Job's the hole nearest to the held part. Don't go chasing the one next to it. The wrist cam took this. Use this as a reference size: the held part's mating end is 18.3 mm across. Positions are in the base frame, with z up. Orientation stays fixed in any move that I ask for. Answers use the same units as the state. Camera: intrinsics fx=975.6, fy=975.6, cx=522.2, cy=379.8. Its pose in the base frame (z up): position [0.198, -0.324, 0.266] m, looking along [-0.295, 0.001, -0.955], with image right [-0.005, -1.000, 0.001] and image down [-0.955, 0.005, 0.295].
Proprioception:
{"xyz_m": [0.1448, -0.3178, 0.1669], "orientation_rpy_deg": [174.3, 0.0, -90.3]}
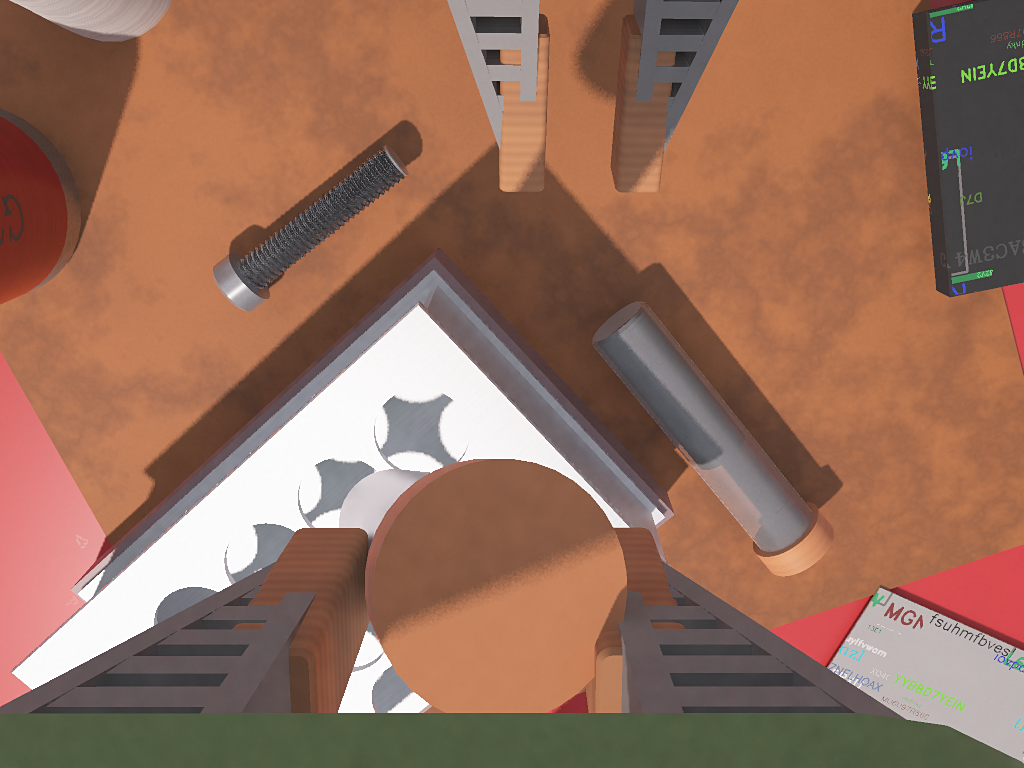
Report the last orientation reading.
[174.3, 0.0, -90.3]
